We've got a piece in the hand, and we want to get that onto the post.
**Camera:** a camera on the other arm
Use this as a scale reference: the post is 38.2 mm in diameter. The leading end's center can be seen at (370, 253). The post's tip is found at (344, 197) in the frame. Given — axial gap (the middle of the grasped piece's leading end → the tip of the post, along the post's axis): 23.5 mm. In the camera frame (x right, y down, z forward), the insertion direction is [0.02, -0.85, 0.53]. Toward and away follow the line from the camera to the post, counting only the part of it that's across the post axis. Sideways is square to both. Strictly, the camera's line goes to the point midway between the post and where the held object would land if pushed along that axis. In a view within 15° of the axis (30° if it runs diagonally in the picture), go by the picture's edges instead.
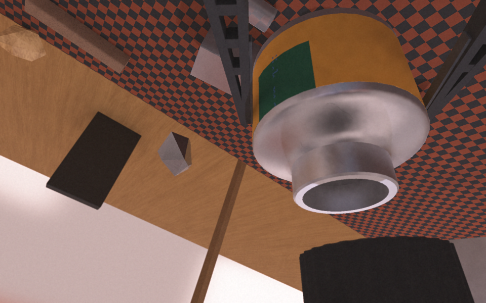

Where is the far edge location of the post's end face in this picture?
(348, 213)

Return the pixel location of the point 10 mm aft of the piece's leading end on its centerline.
(378, 289)

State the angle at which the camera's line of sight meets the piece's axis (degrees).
80 degrees

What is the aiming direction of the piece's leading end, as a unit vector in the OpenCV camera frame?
[0.00, -0.86, 0.50]

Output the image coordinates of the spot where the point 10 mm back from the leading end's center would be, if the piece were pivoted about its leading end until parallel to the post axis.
(378, 289)

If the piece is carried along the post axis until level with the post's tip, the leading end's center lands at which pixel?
(356, 184)

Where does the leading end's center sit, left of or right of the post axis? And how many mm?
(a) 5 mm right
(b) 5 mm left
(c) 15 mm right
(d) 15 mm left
a

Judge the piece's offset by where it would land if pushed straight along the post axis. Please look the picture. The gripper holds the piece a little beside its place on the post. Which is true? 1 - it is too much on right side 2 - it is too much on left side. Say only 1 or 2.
1

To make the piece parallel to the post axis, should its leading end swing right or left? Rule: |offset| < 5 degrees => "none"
none

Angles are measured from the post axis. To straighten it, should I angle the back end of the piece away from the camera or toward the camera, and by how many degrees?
Toward the camera, 2 degrees

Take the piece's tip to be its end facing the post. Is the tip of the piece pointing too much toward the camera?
Yes

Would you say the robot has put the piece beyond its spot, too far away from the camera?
No

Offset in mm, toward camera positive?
10 mm

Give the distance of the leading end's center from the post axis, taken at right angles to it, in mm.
11 mm

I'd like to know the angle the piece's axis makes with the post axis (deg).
2 degrees
